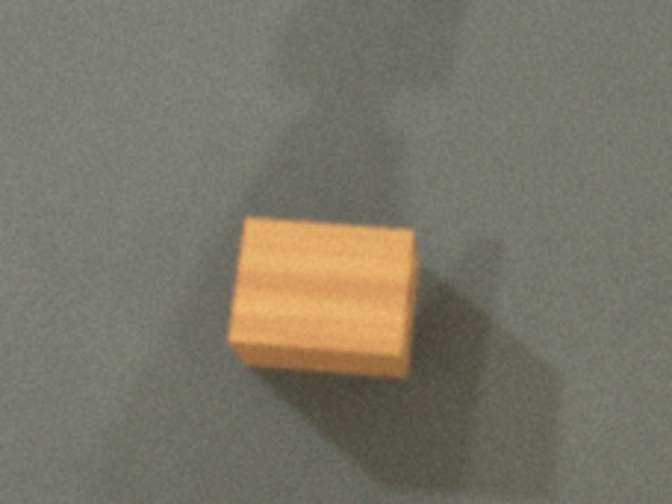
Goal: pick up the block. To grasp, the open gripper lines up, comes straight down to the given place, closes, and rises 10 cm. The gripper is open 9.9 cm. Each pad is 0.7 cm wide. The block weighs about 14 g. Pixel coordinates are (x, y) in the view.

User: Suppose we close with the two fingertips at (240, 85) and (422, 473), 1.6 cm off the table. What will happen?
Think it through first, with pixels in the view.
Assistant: Way in: clear.
The fingers overlap it by 0.7 cm from their tips.
Width at the pads: 3.4 cm
Once gripped, the pads press on it about 10° from head-on.
Weight: about 14 g
Center of mass: (327, 299), 0.3 cm horizontally from the middle of where it's gripped
The pads can hold that.
Answer: It's held firmly, and lifts cleanly.
